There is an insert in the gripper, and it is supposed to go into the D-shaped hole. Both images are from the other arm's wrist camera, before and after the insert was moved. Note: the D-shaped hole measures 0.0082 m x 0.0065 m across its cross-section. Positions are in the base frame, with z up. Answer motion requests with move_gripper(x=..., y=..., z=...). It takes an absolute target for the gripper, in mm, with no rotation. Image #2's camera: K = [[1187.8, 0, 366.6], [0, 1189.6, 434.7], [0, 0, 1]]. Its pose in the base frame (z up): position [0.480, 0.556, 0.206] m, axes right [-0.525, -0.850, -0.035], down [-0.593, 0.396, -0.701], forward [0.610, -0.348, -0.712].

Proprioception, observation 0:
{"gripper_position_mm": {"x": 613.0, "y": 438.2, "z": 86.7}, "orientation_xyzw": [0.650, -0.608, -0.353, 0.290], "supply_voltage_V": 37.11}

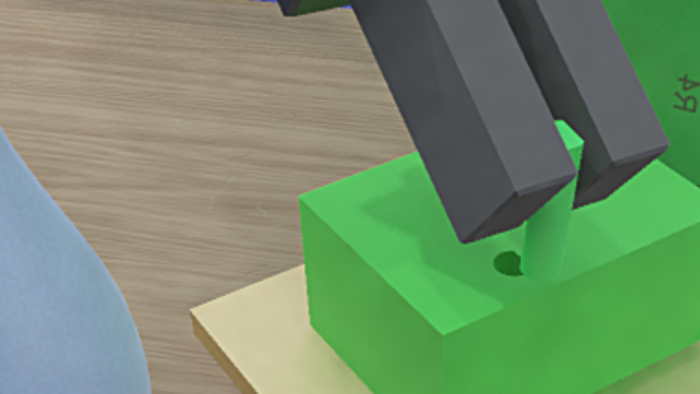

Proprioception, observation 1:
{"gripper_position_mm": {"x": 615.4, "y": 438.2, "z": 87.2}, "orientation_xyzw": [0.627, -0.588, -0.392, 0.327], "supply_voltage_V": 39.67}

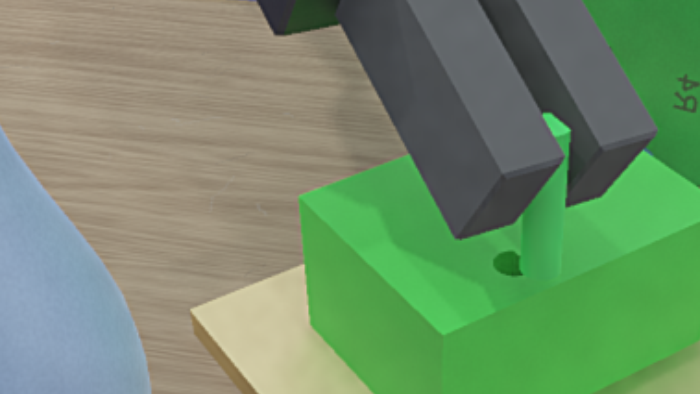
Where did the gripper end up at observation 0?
{"x": 613.0, "y": 438.2, "z": 86.7}

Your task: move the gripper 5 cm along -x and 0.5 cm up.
move_gripper(x=565.4, y=438.2, z=92.2)
